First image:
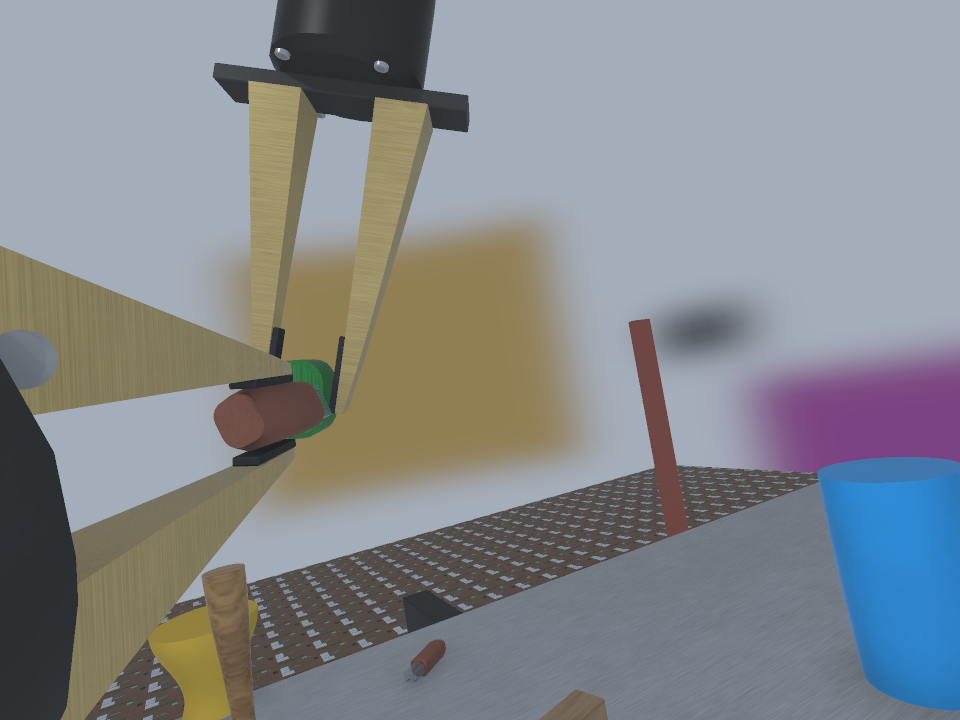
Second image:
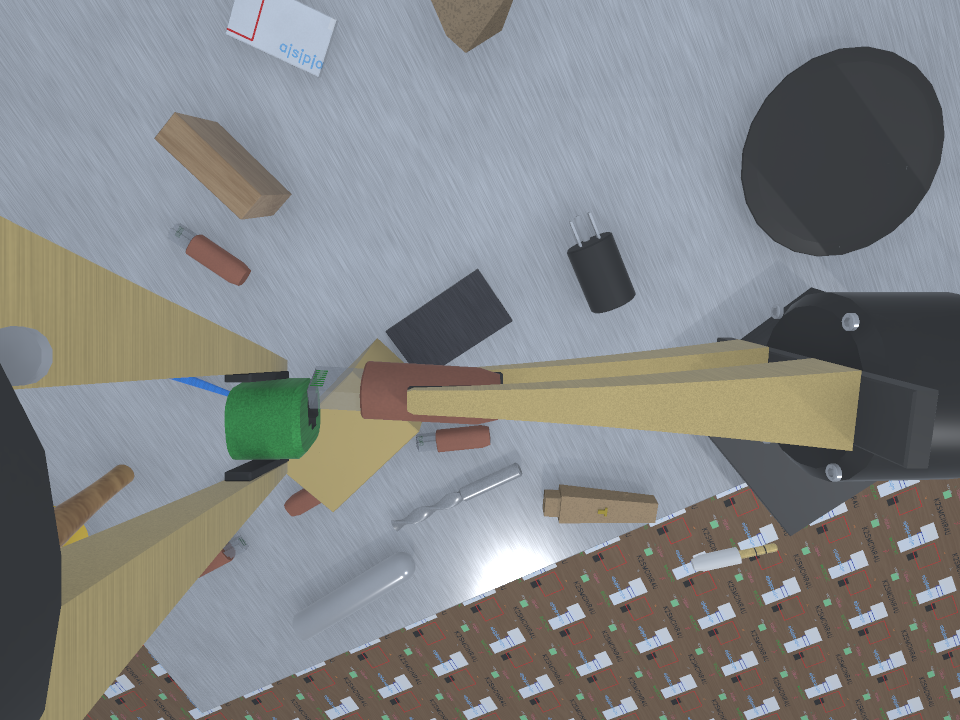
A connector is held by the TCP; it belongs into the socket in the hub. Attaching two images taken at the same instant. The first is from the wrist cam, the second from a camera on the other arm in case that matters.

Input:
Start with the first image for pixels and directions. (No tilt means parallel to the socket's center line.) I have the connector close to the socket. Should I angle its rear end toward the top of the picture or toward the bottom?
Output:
Bottom

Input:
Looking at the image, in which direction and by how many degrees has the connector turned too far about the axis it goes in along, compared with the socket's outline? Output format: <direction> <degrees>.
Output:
counterclockwise 25.7

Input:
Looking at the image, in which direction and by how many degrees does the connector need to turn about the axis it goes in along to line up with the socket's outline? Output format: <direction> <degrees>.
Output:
clockwise 25.7

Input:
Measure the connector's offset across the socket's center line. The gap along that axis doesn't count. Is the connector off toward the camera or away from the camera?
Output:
toward the camera

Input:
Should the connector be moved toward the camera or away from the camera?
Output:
away from the camera

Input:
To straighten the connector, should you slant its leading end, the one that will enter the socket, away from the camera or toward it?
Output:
away

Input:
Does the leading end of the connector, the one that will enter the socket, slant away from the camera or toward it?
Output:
toward

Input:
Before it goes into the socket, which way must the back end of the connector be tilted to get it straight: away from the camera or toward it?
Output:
The back end must be tilted 3.3° toward the camera.
